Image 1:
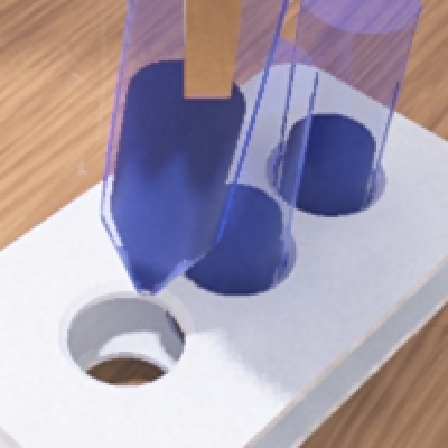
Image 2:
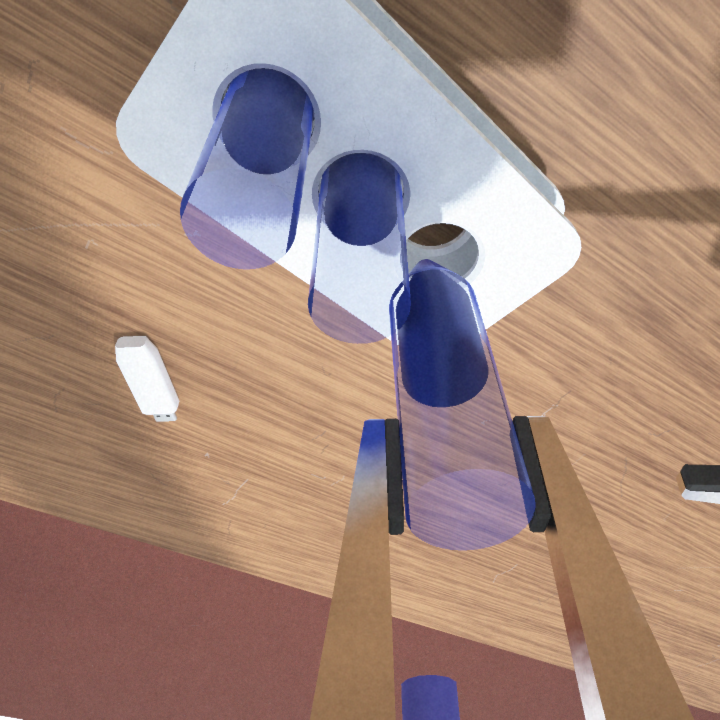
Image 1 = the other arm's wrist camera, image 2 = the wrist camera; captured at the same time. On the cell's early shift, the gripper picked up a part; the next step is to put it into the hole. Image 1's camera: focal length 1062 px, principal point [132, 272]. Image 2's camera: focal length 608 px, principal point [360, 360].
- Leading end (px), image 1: [147, 284]
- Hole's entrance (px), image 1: [126, 332]
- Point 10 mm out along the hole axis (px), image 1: [126, 291]
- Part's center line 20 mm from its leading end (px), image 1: [166, 194]
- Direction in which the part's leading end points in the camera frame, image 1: [-0.12, 0.63, 0.77]
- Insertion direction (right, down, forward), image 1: [-0.01, 0.65, 0.76]
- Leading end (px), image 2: [425, 267]
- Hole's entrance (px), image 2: [439, 260]
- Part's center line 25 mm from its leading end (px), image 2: [437, 333]
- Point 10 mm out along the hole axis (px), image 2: [443, 286]
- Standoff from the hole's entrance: 6.9 mm
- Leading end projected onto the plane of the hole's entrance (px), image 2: [423, 250]
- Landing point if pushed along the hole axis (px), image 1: [146, 312]
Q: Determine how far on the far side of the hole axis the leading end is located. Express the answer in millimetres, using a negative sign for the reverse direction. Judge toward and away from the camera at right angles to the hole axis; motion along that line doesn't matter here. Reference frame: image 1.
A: 3.9
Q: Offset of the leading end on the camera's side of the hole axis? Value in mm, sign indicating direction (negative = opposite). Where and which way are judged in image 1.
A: -3.9
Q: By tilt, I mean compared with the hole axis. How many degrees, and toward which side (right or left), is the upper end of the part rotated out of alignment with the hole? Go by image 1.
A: 6° to the right
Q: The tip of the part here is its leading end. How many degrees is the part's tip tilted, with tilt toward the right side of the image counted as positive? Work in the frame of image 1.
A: -6°
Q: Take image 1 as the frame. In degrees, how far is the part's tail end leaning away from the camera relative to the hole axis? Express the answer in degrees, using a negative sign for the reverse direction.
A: -1
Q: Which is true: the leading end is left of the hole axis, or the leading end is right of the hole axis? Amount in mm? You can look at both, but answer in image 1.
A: 3.0 mm right
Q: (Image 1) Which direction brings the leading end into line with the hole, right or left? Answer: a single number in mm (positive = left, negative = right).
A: 3.0
